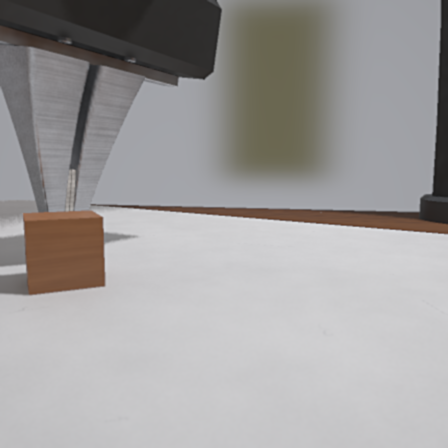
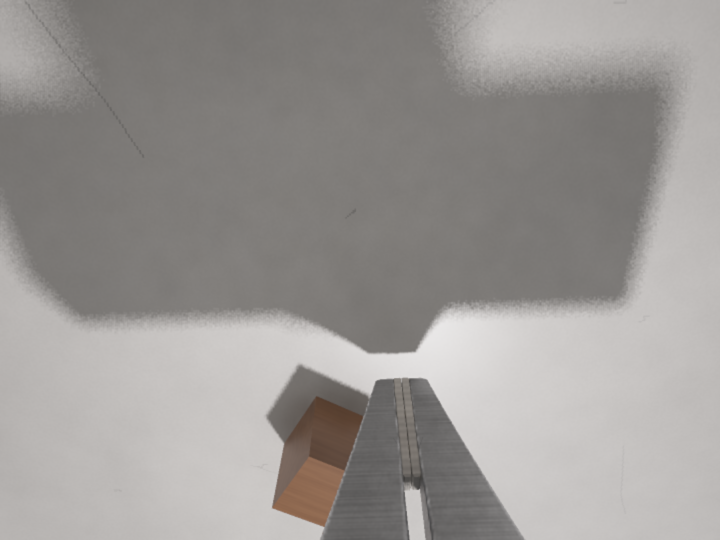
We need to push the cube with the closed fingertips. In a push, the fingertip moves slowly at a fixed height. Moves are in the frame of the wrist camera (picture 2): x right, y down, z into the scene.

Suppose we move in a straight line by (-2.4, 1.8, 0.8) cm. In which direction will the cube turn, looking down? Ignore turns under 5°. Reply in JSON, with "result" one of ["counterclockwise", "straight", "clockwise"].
{"result": "counterclockwise"}
